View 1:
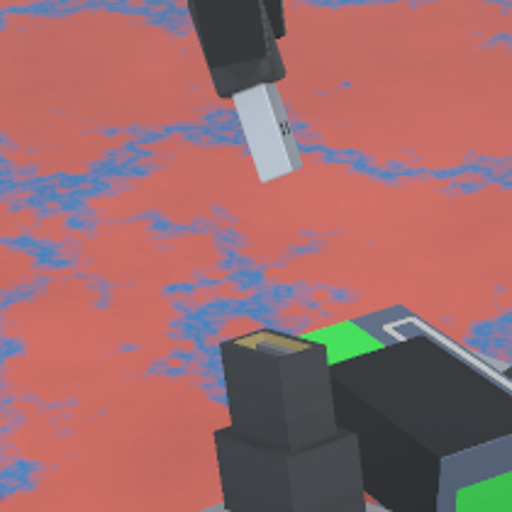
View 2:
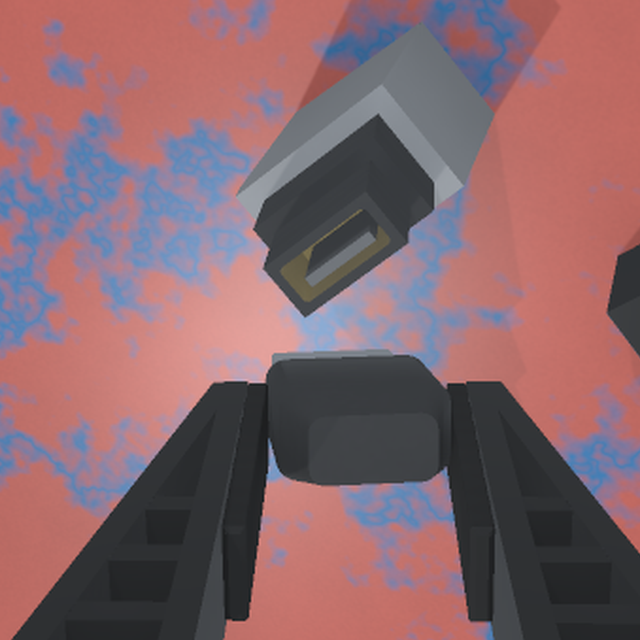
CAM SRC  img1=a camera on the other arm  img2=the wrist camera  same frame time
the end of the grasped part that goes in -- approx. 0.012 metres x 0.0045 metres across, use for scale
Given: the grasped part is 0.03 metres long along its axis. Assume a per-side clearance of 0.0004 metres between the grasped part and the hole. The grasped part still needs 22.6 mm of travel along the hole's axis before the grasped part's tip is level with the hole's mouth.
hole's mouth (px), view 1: (271, 344)
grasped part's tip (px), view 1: (282, 175)
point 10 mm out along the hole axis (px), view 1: (262, 273)
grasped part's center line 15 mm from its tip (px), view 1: (246, 66)
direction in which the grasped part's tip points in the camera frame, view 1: [0.35, 0.91, 0.21]
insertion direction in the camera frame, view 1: [0.18, 0.88, 0.45]
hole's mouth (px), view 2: (334, 256)
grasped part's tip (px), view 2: (331, 372)
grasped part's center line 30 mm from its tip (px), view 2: (373, 448)
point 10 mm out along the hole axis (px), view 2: (328, 287)
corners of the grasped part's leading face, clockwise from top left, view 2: (271, 352), (389, 348), (390, 391), (272, 396)
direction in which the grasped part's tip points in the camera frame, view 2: [-0.08, -0.10, 0.99]
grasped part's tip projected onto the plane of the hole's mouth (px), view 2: (346, 291)
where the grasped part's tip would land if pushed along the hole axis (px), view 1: (303, 337)
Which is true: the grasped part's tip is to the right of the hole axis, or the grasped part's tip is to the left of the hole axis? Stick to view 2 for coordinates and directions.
right
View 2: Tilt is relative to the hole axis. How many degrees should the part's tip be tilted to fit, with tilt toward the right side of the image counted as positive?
8°
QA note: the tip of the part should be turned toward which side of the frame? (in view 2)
Right
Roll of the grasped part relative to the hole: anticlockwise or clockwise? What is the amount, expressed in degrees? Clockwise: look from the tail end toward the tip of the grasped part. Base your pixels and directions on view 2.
clockwise, 38°
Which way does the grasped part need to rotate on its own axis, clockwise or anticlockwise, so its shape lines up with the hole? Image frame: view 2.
anticlockwise
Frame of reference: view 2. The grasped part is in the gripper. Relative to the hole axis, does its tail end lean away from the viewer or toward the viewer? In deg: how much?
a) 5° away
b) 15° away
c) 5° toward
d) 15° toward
d
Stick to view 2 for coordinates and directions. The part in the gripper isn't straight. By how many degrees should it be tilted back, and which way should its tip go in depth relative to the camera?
15°, tip toward the camera
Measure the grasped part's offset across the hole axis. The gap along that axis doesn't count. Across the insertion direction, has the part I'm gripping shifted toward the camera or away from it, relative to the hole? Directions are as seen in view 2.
It has shifted away from the camera.
